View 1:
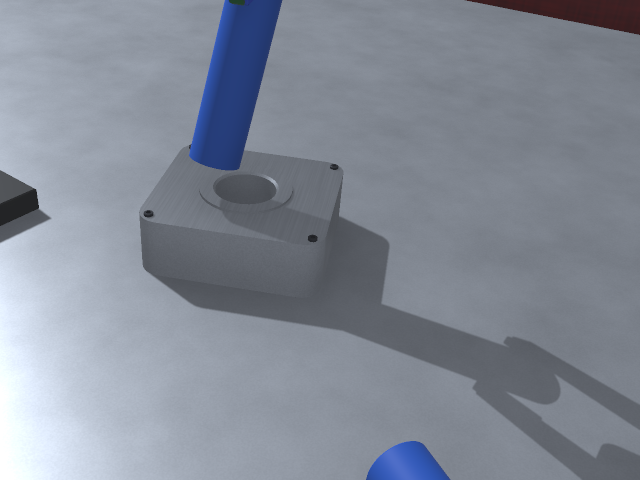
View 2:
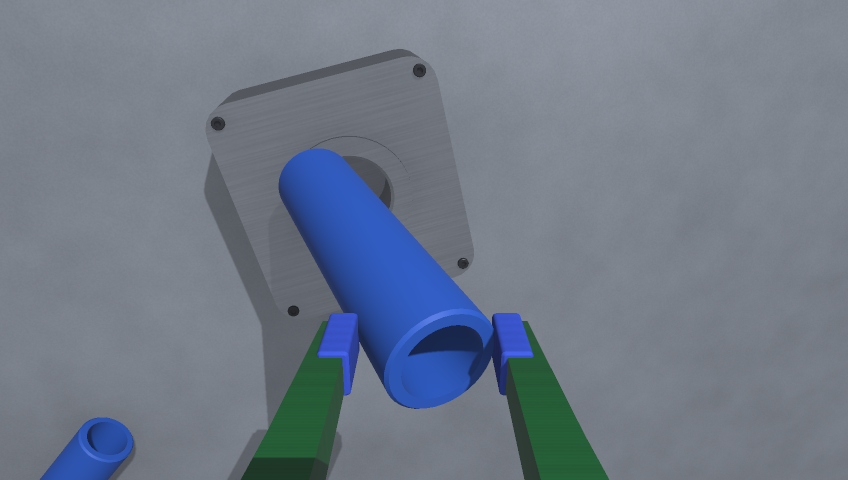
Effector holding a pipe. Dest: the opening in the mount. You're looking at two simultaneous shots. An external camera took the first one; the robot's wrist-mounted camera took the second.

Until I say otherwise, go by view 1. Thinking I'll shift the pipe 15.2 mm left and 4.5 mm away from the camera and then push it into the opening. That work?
Not yet. That move goes the wrong way. Swing the pipe's back end 13 deg left and 12 deg toward the camera, pivoting on its tip. Move the pipe 15.2 mm right and 4.5 mm away from the camera. Then push it straight in.
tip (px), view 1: (214, 160)
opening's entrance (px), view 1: (246, 187)
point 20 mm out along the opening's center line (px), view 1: (247, 150)
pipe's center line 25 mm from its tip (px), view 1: (226, 109)
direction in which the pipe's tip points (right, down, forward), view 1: [-0.27, 0.90, 0.33]
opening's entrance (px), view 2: (350, 198)
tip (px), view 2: (316, 184)
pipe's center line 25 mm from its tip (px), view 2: (339, 216)
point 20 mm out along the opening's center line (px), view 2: (352, 218)
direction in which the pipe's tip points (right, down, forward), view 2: [-0.43, -0.46, 0.78]
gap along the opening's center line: 16.5 mm
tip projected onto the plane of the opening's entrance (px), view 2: (317, 169)
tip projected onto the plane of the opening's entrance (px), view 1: (214, 191)
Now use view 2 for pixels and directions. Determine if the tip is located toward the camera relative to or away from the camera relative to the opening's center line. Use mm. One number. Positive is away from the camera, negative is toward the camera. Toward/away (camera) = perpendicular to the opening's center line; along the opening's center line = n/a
-10.8
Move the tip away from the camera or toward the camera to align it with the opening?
away
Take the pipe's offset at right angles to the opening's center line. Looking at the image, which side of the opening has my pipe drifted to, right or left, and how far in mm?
Left, 11.6 mm
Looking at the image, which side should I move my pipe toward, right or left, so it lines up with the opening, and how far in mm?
Right, 11.6 mm
